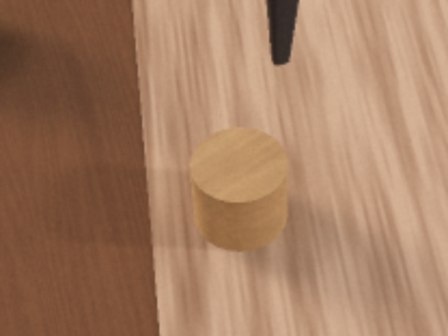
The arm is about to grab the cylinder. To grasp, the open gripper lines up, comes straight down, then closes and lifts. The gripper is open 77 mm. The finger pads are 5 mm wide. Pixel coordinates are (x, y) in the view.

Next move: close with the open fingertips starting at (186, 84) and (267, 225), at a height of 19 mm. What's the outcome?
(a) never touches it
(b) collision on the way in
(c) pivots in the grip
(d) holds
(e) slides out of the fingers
d
